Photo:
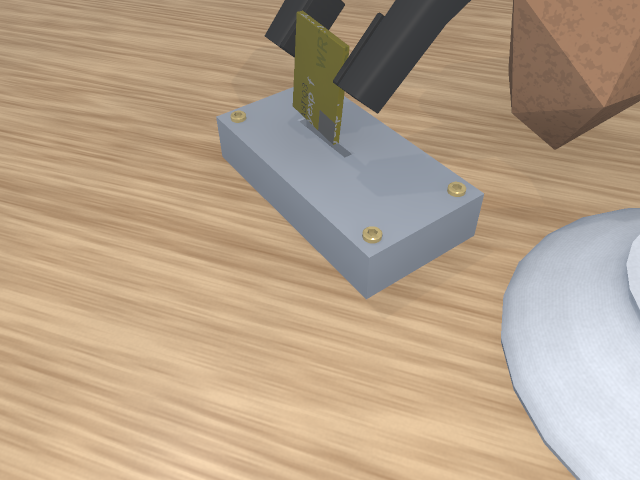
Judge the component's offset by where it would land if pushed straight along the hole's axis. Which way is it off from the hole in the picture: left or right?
Left
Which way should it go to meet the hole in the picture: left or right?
Right
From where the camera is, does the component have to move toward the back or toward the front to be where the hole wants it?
front
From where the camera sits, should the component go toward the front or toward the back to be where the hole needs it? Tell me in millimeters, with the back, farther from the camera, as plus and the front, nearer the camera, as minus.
-1.3 mm
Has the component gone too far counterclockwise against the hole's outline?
No
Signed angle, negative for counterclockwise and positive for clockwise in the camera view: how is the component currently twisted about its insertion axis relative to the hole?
3°
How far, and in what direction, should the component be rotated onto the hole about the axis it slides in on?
3 degrees counterclockwise
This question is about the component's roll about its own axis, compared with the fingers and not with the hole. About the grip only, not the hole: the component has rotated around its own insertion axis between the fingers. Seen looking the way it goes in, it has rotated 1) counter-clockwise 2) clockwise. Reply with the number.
2
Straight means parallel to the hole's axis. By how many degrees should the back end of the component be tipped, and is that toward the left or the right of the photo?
5°, toward the left.
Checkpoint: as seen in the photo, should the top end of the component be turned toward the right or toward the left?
left
